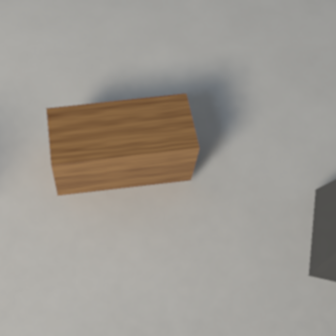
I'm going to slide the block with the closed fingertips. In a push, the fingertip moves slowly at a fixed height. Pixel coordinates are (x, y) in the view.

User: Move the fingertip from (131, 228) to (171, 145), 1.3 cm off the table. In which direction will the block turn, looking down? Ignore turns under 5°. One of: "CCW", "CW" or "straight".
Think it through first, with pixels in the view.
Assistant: In the view, it goes mostly up.
The center of mass is at (120, 145). Projected to the push's height, it's at (120, 150).
The push's line passes right of the center of mass.
Pushing up, right of the center of mass, turns it counterclockwise.
Answer: CCW
